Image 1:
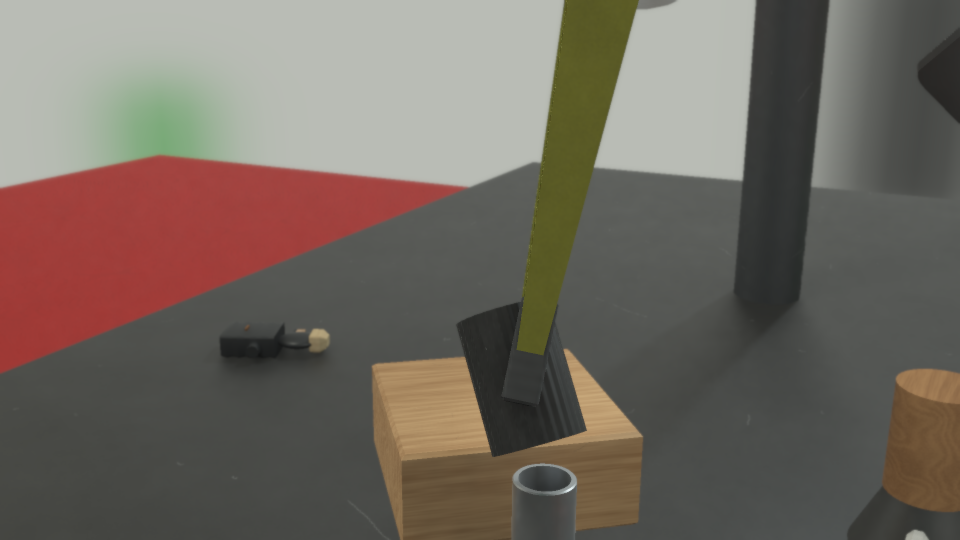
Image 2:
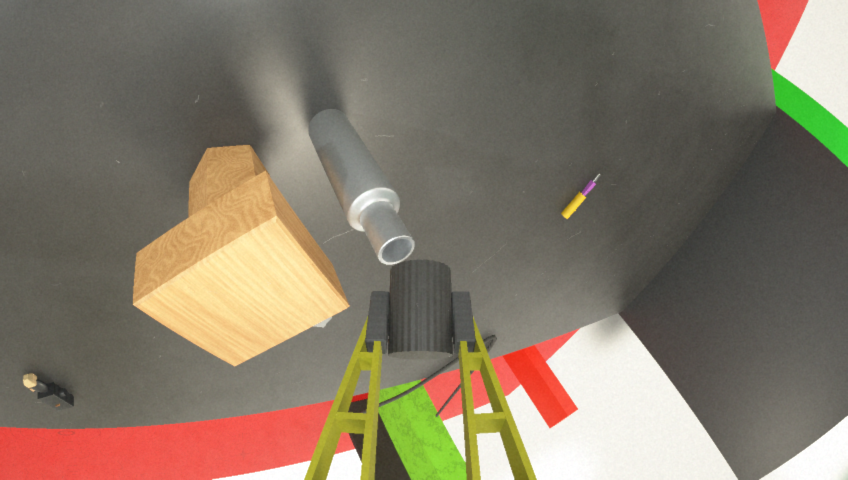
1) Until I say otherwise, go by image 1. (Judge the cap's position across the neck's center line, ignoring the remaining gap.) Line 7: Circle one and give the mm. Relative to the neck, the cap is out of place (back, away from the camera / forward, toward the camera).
Forward, toward the camera, 4 mm
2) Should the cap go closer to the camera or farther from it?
Farther
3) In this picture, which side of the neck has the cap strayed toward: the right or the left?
It has strayed toward the left.
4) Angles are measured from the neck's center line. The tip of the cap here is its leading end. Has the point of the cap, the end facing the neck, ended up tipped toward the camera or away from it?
Toward the camera
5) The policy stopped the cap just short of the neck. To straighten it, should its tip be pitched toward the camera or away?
Its tip should be pitched away from the camera.
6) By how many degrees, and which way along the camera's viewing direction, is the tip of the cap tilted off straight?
25° toward the camera
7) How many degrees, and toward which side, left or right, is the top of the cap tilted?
17 degrees, left
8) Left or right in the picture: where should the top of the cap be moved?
Right
